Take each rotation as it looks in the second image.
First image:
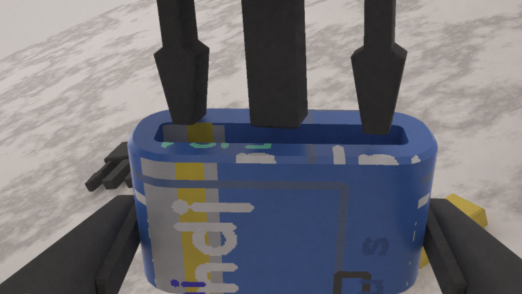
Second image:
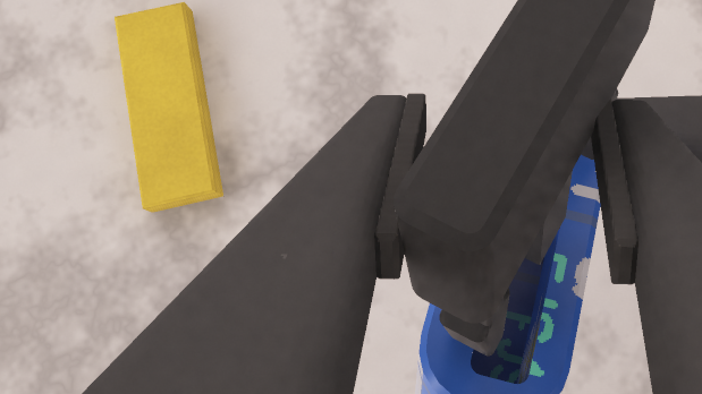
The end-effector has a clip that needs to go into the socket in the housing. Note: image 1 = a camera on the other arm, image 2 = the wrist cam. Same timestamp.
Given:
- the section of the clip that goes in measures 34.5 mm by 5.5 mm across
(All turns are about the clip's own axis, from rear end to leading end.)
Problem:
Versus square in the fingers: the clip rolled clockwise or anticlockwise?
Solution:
Clockwise
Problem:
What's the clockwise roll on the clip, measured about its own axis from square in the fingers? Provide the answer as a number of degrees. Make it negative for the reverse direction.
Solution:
27
